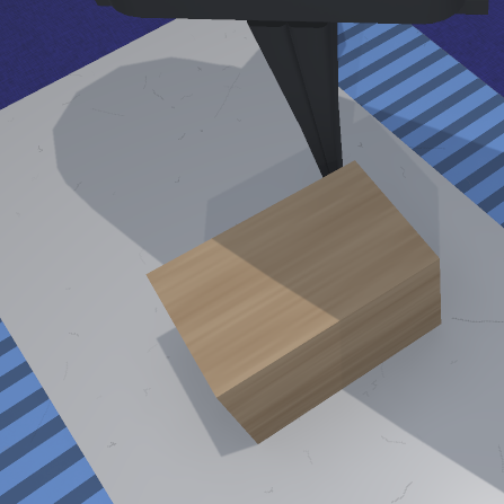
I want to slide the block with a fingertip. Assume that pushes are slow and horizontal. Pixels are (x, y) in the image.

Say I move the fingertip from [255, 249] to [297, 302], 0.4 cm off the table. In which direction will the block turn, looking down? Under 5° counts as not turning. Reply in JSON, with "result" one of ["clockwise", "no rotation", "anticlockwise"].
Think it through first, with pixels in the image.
In the image, it goes mostly down.
The center of mass is at [306, 301]. Projected to the push's height, it's at [316, 326].
The push's line passes through the center of mass.
Pushing down, through the center of mass, slides it with almost no turn.
Answer: {"result": "no rotation"}
